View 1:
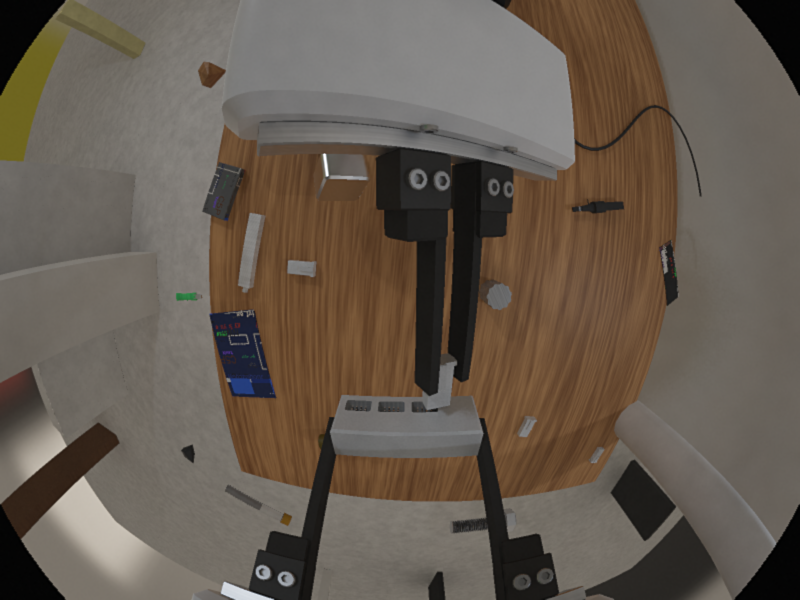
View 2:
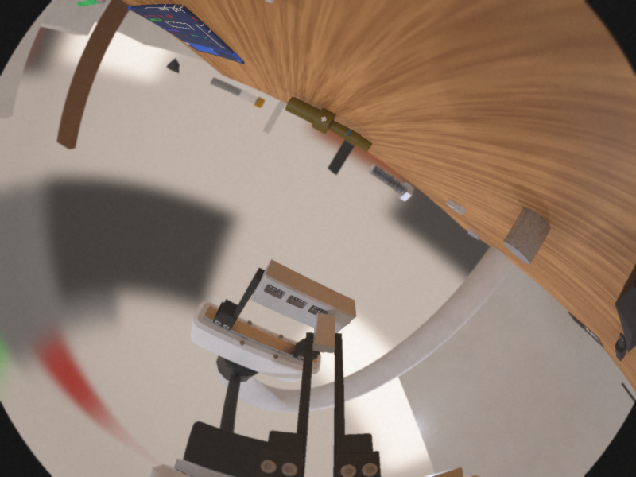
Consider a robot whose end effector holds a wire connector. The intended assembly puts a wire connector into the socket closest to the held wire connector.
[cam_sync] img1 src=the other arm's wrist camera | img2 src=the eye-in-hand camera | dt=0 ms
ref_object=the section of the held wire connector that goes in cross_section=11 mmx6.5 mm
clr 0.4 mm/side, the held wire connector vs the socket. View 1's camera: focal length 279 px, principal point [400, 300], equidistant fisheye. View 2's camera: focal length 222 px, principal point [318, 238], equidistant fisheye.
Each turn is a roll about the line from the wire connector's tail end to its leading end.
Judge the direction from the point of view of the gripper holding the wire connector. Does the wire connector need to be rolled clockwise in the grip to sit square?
No
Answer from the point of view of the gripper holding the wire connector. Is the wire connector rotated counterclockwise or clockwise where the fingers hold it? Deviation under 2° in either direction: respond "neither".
Clockwise
